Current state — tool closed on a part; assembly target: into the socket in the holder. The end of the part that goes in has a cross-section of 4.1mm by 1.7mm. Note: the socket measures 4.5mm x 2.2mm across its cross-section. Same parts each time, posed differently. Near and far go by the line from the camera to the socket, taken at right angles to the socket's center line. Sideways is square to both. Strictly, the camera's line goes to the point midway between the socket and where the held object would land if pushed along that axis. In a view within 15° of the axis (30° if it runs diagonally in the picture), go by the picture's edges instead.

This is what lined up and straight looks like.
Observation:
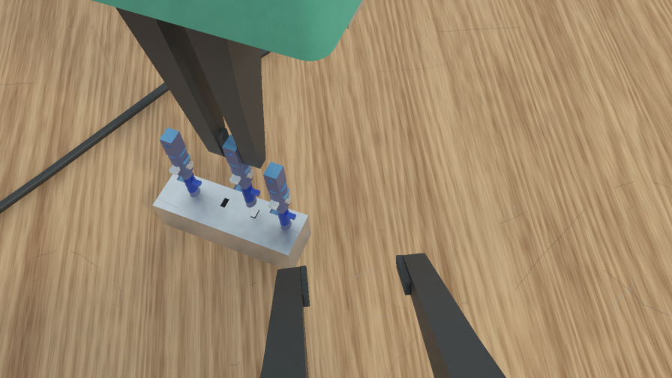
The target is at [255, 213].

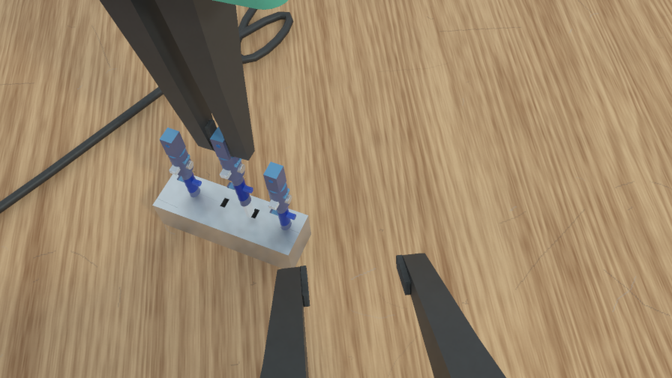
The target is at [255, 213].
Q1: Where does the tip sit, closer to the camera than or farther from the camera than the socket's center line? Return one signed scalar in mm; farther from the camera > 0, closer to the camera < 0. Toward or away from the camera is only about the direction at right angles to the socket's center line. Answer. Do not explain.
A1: -1.3
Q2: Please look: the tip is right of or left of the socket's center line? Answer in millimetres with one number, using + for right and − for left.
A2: -1.9
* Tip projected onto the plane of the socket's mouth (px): [251, 217]

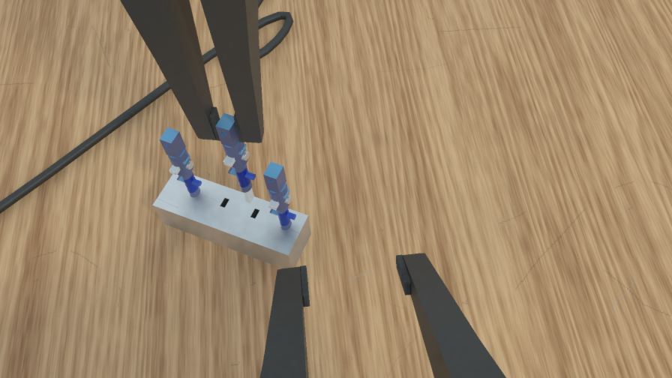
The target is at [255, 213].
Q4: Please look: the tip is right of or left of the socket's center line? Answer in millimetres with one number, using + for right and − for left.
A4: -0.1
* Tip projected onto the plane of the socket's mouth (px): [254, 213]

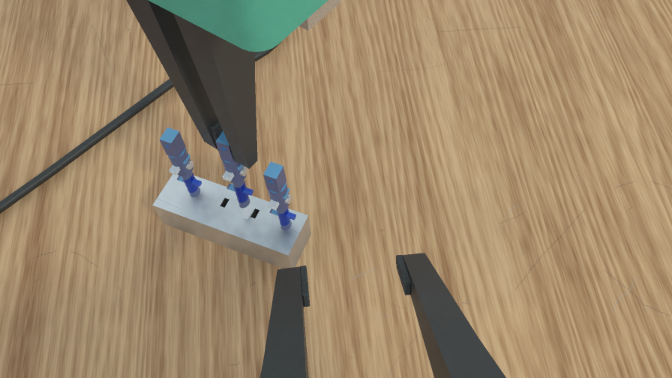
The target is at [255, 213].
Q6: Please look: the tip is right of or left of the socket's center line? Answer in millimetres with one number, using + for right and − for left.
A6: -3.3
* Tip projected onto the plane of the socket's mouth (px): [248, 215]

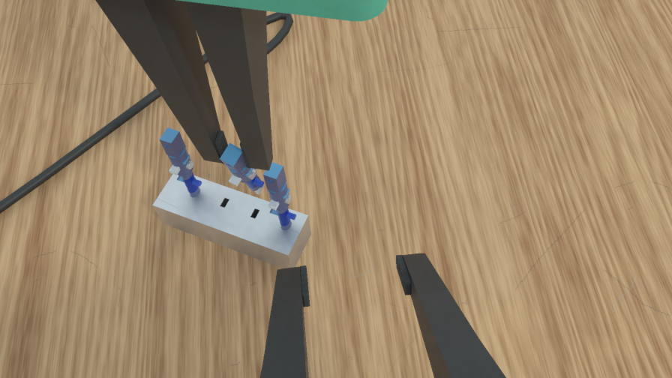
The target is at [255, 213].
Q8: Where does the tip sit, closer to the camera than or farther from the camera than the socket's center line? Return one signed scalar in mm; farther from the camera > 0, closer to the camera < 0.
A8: -1.8
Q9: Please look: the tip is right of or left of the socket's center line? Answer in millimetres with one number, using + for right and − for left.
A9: 5.1
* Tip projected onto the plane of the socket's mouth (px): [266, 213]

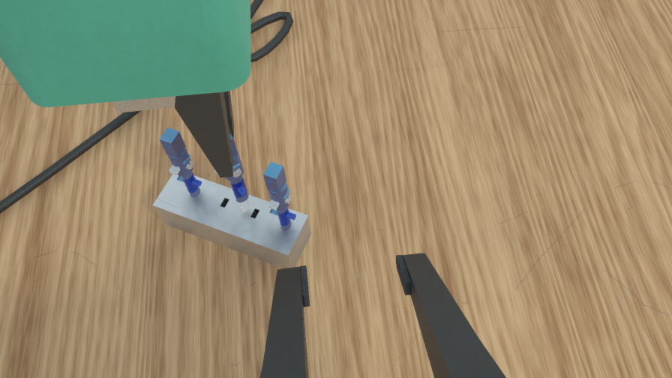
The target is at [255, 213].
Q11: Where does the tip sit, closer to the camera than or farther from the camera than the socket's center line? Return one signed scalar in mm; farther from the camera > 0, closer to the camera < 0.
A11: 2.4
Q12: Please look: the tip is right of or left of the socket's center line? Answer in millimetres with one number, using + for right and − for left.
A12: -3.2
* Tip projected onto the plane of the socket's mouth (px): [247, 211]

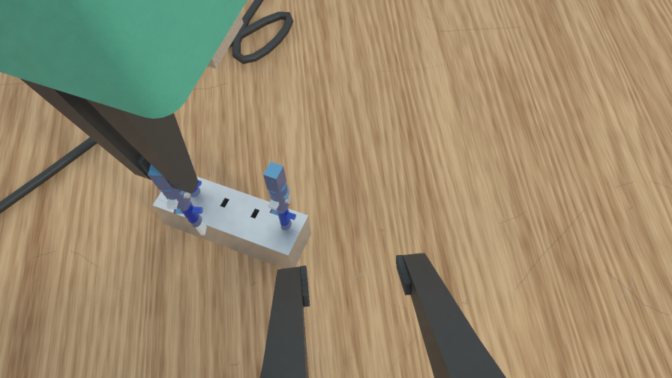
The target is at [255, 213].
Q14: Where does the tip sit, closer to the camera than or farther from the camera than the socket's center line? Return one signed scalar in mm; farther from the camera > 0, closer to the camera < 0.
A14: -7.2
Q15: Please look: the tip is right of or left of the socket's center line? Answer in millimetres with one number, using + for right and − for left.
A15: -23.6
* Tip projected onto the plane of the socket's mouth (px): [210, 245]

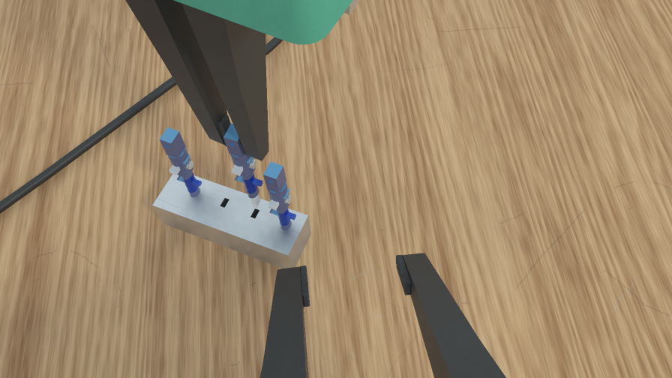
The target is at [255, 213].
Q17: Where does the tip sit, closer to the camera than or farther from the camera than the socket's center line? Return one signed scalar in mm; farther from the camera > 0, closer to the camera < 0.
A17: -1.8
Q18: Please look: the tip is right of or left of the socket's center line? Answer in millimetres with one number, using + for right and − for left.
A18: 2.2
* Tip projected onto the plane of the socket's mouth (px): [260, 215]
